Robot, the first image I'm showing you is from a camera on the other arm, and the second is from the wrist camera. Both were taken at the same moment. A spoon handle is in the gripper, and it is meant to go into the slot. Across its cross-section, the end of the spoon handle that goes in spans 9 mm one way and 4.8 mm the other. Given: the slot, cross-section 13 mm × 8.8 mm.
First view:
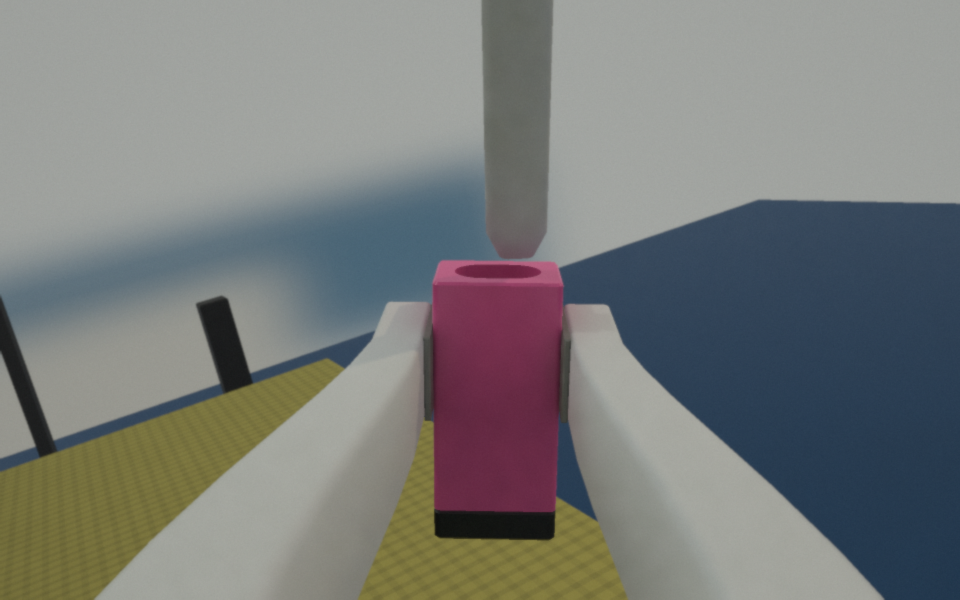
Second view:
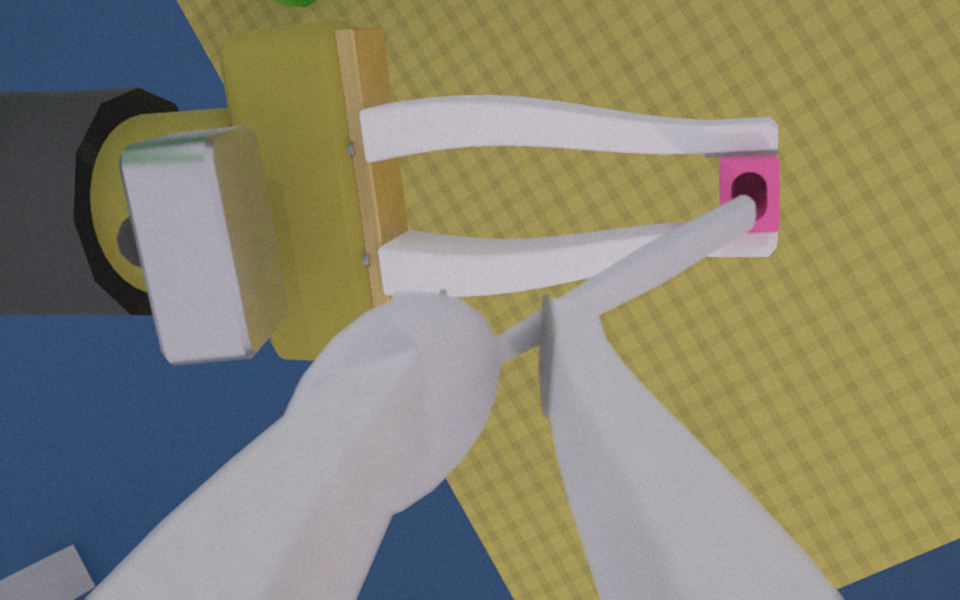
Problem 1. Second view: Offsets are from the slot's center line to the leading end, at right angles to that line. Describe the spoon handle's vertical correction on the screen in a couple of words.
Move it up

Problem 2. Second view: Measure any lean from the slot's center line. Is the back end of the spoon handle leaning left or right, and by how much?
Left, 19°

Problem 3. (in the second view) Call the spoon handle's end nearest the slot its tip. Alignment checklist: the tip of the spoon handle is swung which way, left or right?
right

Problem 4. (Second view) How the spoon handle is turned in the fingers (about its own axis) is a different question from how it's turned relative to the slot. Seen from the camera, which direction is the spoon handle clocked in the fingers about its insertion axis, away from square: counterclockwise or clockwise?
counterclockwise

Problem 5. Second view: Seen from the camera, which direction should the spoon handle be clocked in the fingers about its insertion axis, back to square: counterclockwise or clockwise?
clockwise

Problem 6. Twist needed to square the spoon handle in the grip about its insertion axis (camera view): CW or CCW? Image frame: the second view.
CW

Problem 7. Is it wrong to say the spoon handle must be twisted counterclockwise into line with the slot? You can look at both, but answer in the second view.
Yes

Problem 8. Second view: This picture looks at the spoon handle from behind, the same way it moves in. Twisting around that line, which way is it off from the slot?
Counterclockwise.

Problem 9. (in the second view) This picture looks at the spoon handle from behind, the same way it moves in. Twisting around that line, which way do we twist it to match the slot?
Clockwise.
